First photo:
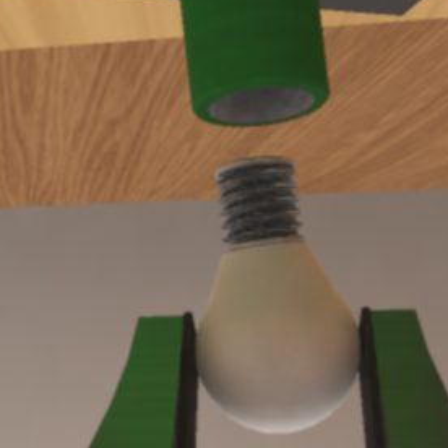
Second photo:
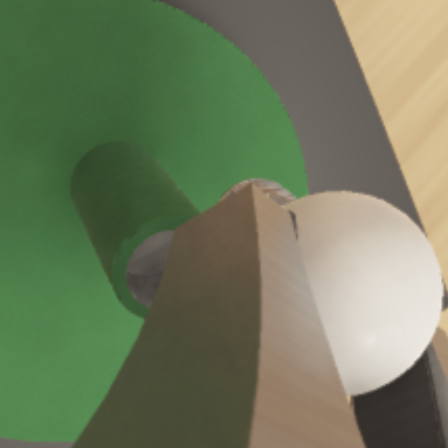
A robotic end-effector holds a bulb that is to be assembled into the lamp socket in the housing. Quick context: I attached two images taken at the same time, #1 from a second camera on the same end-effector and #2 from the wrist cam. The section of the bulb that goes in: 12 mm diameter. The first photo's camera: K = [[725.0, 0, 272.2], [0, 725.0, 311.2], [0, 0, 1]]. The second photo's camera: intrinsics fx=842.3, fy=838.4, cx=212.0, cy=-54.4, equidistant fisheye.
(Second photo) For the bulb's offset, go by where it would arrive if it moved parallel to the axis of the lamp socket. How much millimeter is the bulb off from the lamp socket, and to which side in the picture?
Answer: 10.4 mm to the right

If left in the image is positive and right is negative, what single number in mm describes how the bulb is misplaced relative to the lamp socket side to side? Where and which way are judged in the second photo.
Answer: -10.4 mm

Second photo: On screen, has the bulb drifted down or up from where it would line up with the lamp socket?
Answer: Up

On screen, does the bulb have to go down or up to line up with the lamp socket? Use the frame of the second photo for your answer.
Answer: Down

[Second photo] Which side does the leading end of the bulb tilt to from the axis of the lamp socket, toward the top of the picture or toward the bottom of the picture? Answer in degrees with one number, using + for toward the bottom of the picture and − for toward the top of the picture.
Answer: +1

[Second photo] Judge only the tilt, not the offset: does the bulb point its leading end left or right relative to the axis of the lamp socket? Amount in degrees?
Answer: 0 degrees

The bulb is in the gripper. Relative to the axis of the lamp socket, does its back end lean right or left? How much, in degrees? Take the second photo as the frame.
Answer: 0 degrees
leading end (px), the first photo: (254, 165)
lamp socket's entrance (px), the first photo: (261, 106)
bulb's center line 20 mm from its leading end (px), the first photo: (272, 306)
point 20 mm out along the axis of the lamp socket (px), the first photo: (279, 267)
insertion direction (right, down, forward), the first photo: [-0.11, -0.99, 0.04]
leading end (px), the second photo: (251, 217)
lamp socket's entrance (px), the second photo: (171, 271)
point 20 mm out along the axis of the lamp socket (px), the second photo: (216, 339)
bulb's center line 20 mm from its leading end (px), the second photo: (313, 273)
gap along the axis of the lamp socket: 3.9 mm
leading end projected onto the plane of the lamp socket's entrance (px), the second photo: (241, 207)
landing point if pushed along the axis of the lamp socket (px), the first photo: (251, 138)

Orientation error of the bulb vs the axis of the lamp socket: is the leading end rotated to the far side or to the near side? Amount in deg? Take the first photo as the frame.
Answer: near side, 1 degree

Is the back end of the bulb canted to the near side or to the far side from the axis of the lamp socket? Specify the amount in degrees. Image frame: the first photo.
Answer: far side, 1 degree

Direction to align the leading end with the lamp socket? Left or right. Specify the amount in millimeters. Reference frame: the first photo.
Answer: right, 1.7 mm

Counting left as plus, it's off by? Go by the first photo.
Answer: 1.7 mm
